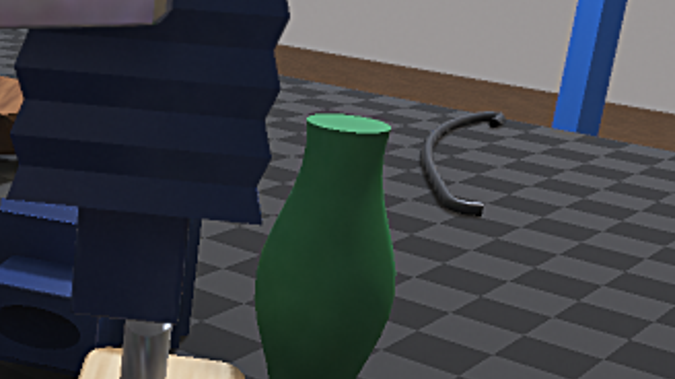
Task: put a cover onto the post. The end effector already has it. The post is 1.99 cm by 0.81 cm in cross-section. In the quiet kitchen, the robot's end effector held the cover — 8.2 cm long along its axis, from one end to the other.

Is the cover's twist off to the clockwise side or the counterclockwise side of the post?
counterclockwise
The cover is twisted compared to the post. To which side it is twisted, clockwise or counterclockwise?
Counterclockwise
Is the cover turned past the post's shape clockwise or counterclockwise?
counterclockwise
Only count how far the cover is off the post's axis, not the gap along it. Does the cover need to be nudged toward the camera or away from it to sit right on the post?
Away from it
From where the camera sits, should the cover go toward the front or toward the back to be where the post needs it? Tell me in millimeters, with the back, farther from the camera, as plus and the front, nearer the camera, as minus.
+3.8 mm
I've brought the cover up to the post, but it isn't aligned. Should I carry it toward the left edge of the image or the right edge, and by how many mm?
The right edge, 4.0 mm
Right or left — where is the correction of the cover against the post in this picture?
Right
